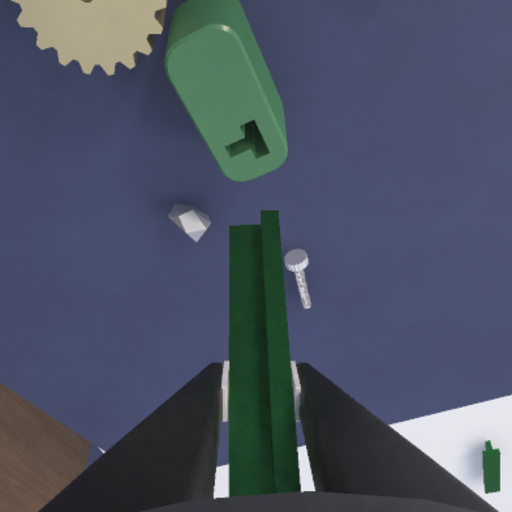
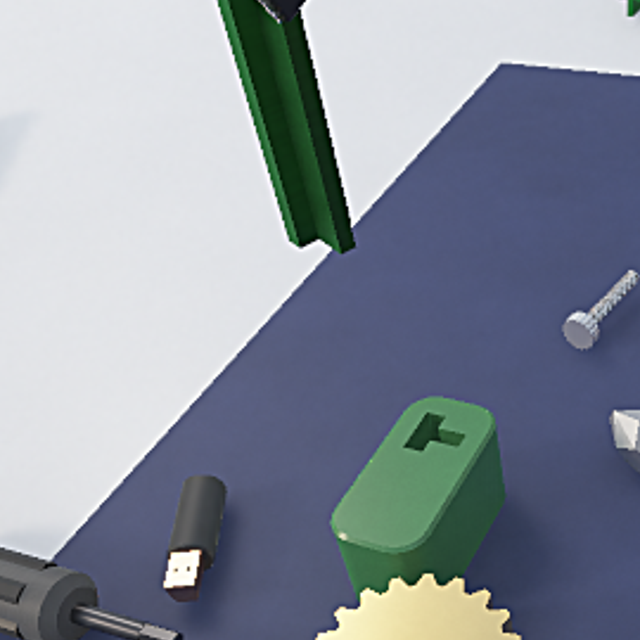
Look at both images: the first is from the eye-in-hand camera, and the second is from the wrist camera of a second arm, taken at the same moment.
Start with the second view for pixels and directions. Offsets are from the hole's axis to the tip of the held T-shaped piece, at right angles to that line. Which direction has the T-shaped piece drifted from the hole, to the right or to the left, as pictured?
It has drifted to the left.
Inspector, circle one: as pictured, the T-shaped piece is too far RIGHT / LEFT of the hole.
Left
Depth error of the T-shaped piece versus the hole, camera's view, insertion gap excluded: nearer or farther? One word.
nearer
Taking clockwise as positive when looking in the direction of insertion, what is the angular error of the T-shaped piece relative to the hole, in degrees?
26°
